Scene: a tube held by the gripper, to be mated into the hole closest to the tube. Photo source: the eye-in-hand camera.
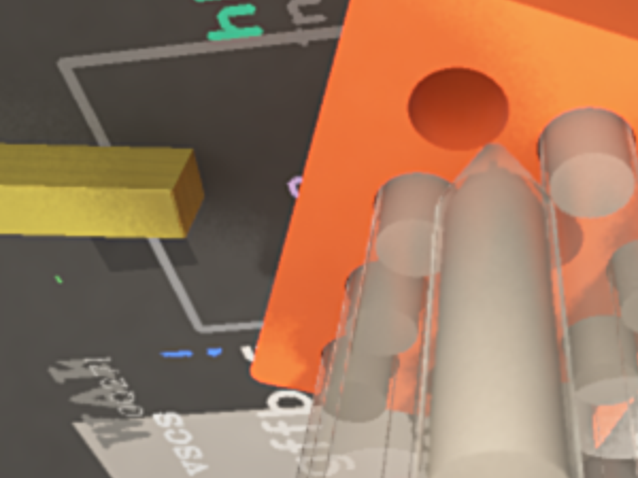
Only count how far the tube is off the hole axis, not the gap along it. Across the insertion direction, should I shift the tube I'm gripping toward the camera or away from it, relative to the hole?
I should shift it away from the camera.
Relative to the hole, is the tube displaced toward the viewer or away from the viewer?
Toward the viewer
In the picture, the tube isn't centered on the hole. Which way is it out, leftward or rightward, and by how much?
Rightward, 6.7 mm
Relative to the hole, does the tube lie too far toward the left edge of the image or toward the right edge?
It lies too far toward the right edge.
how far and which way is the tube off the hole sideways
6.7 mm right
